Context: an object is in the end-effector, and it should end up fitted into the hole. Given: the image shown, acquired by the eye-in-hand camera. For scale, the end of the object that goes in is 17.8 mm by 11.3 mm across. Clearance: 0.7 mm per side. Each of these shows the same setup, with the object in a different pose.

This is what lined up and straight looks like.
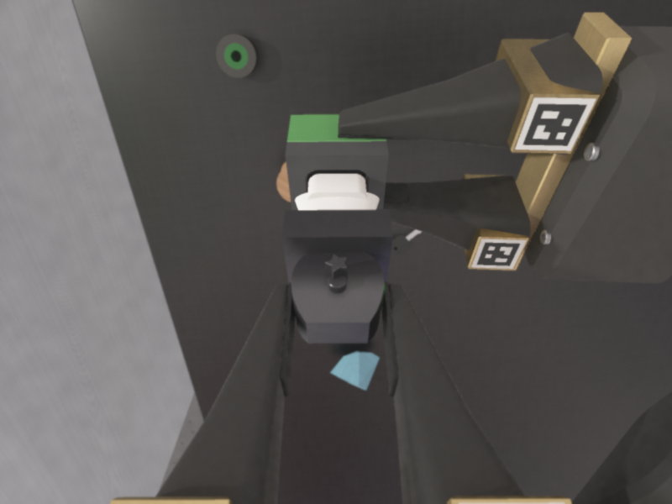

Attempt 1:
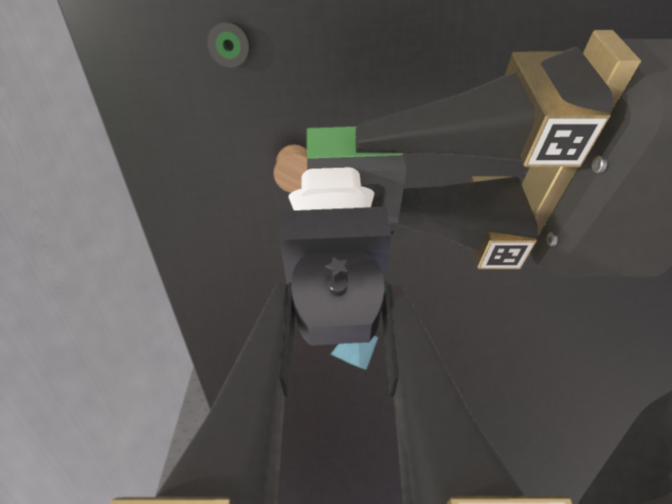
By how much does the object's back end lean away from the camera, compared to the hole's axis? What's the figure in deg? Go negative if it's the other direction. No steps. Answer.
0

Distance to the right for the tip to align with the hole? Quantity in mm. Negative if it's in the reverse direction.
7.5

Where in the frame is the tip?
[330, 181]

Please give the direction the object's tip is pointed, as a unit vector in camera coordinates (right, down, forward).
[-0.05, -0.78, 0.62]

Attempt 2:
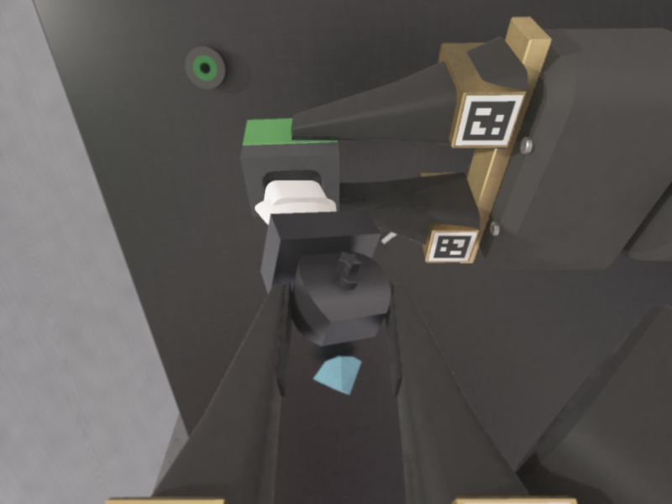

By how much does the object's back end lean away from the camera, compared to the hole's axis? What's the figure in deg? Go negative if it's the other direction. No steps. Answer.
-2

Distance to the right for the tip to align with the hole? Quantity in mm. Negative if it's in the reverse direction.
0.5

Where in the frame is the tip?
[291, 194]

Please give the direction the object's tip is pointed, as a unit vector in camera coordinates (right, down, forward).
[-0.35, -0.68, 0.64]

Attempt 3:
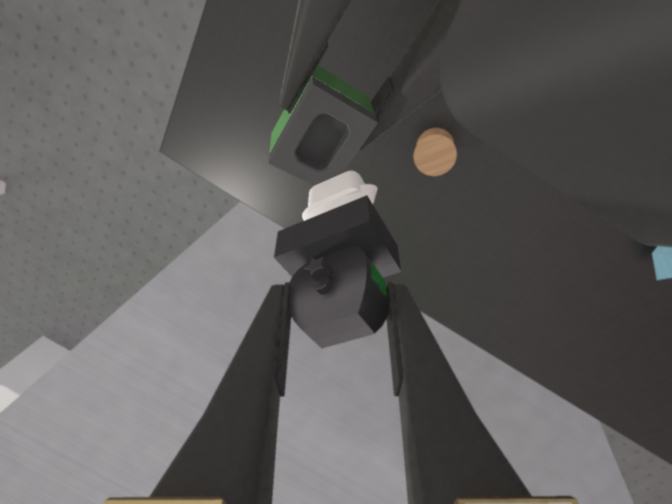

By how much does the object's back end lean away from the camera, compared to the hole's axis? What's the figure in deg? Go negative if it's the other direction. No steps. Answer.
4

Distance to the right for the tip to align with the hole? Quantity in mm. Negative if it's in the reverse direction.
-3.5

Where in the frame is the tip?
[338, 190]

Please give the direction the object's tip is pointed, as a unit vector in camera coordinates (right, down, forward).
[0.00, -0.72, 0.69]

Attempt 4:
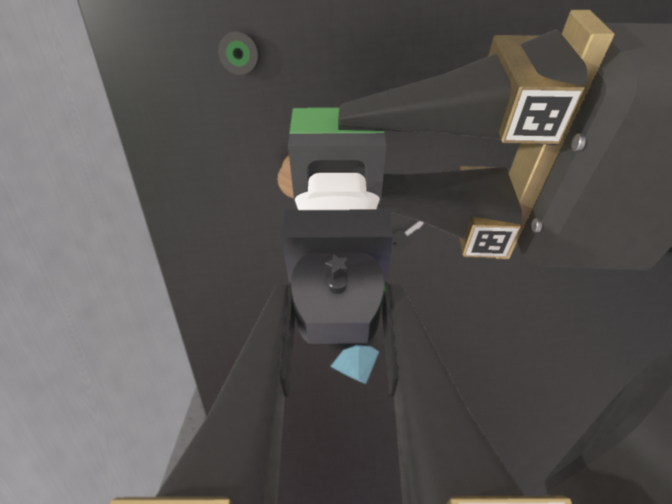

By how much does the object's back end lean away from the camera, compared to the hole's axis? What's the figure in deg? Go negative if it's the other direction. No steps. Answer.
0

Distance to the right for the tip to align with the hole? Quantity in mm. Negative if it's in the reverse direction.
0.0

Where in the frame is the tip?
[337, 186]

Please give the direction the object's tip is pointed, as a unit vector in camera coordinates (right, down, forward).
[0.00, -0.75, 0.66]

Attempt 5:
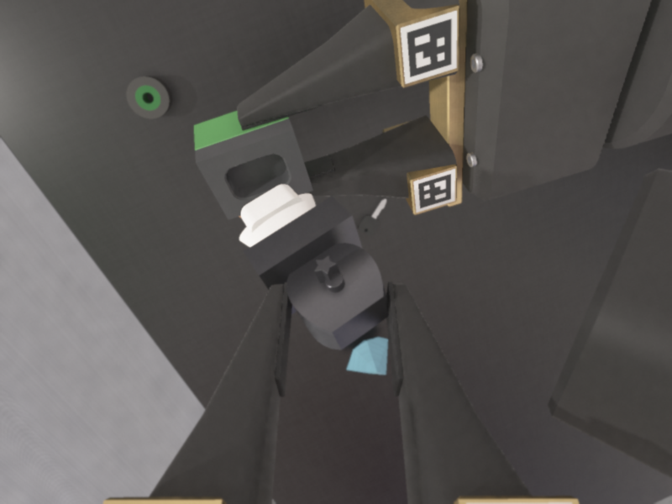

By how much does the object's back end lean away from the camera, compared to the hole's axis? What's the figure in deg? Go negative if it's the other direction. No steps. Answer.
-2

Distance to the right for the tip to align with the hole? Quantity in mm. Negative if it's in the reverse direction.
-0.9

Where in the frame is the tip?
[268, 207]

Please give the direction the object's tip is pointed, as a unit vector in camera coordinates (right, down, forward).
[-0.52, -0.58, 0.63]

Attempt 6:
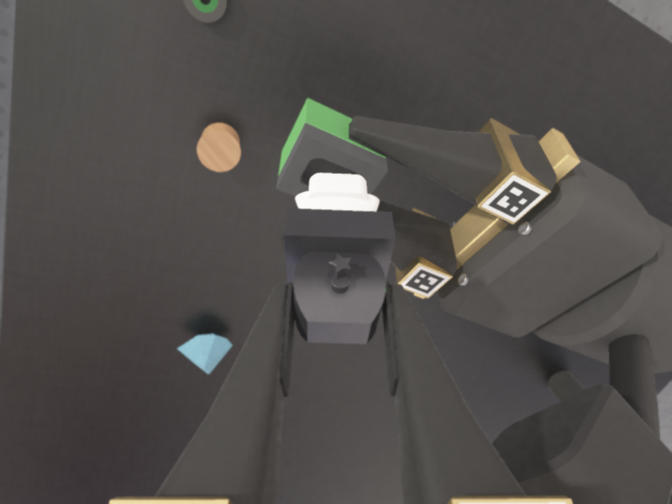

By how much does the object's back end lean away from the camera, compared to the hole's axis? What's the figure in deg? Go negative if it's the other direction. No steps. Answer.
0

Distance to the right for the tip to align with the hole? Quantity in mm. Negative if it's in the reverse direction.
-2.2

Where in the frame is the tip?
[337, 187]

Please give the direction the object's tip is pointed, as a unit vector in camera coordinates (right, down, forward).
[0.00, -0.74, 0.67]

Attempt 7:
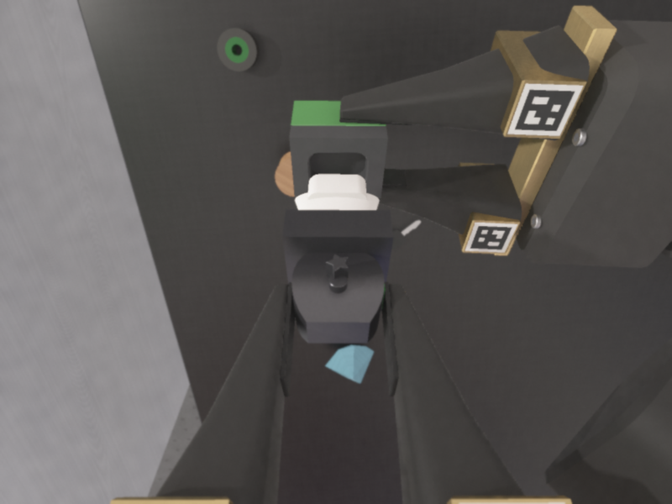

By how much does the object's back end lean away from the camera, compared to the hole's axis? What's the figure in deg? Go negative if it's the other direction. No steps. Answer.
0

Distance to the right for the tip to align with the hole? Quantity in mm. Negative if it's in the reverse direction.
0.3

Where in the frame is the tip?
[337, 188]

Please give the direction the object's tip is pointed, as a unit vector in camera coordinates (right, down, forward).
[0.00, -0.74, 0.67]
